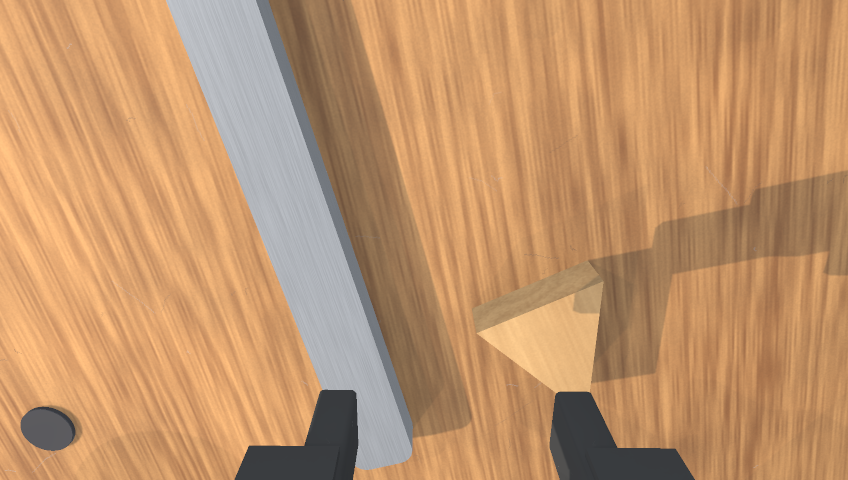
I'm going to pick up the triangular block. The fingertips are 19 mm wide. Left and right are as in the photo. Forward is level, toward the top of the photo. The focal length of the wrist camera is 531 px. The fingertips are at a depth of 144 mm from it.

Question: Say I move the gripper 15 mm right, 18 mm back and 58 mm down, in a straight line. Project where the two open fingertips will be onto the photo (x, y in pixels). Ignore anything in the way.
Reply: [416, 353] and [551, 354]

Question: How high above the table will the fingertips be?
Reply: 4 mm

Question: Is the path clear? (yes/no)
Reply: no

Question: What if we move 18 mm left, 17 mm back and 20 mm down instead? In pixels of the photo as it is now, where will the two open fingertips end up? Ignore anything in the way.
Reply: [311, 418] and [476, 419]

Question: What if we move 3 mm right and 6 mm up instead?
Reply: [367, 431] and [568, 433]

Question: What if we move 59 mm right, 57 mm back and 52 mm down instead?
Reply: [525, 445] and [655, 446]

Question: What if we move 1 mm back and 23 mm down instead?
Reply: [366, 369] and [533, 371]

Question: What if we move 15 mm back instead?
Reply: [360, 459] and [546, 460]
